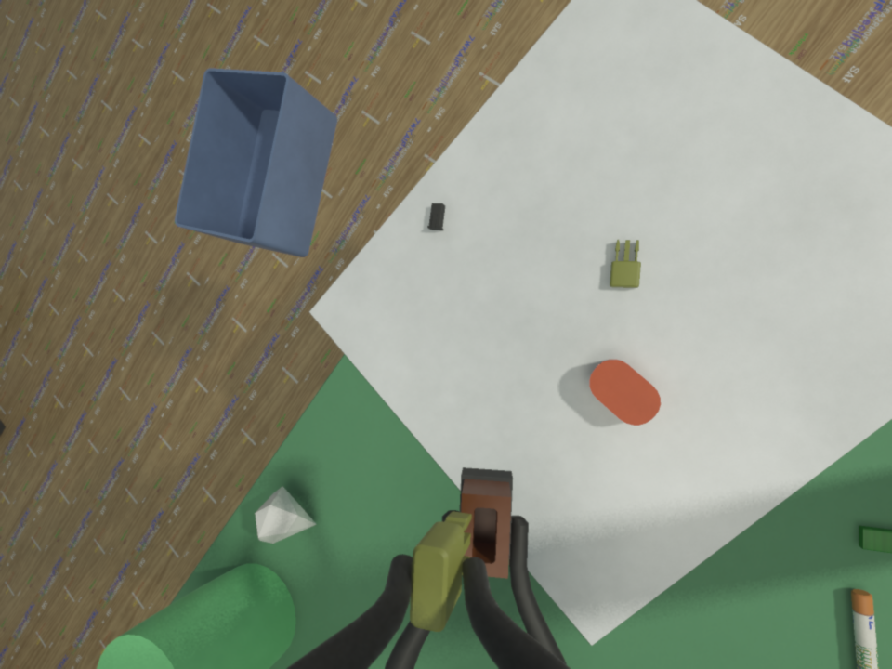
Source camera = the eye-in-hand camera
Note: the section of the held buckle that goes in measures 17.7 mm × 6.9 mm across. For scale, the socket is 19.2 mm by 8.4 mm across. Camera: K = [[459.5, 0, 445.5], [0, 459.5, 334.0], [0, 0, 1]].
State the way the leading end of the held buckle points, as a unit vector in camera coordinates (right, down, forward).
[0.27, 0.04, 0.96]
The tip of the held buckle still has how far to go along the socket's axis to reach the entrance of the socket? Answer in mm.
6.2 mm
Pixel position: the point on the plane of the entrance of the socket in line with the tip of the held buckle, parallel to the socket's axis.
(461, 529)
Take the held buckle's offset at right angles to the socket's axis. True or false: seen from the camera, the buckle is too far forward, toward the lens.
True
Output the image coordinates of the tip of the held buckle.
(460, 536)
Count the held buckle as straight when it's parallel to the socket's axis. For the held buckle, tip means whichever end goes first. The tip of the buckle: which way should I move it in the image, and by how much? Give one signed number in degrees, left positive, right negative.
10°
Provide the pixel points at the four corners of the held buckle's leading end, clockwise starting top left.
(451, 511), (471, 514), (469, 561), (449, 558)
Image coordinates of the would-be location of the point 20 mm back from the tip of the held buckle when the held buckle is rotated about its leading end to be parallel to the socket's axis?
(456, 564)
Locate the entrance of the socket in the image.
(484, 535)
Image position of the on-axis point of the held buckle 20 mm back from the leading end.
(444, 562)
